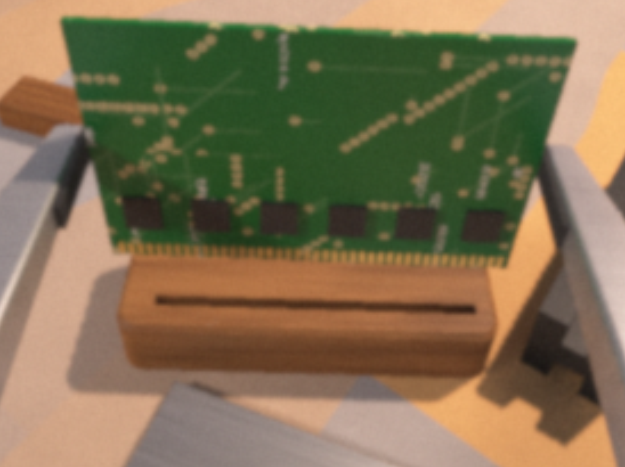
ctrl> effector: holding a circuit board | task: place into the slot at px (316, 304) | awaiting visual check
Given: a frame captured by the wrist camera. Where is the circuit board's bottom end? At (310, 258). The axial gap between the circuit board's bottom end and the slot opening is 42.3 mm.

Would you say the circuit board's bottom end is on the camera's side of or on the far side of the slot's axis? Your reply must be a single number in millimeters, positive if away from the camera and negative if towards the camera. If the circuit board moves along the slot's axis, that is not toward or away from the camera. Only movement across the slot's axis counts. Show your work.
Bottom at (310, 258), slot at (316, 304)
Gap along the axis ≈ 42.3 mm
Pushed straight in, it lands at (306, 361)
Its miss has a component of 56.5 px towards the camera
Scale that way ≈ 3.34 px/mm
Offset = 56.5 / 3.34 = 16.9 mm
Answer: -16.9
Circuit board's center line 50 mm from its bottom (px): (317, 83)
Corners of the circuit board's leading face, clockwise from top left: (124, 248), (496, 262), (497, 268), (122, 254)
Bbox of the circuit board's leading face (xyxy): [122, 248, 497, 268]
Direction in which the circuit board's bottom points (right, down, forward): [-0.04, 0.76, 0.65]
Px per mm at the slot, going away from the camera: 3.1
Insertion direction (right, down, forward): [-0.04, 0.76, 0.65]
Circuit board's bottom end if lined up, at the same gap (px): (321, 201)
